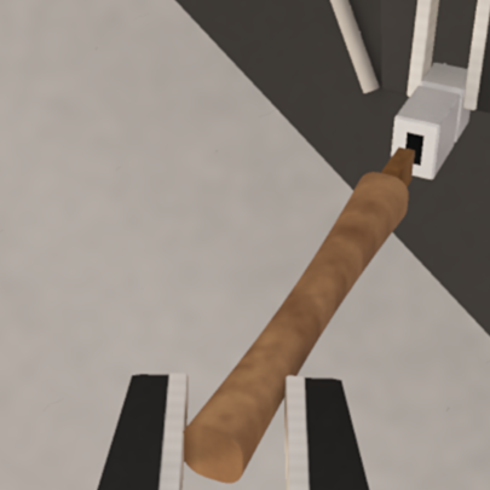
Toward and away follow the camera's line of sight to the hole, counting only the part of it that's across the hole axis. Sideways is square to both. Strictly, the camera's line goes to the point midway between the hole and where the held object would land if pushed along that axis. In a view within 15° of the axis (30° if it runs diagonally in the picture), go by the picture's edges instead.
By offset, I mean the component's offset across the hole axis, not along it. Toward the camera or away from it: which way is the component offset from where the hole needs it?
Toward
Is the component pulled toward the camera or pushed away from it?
pulled
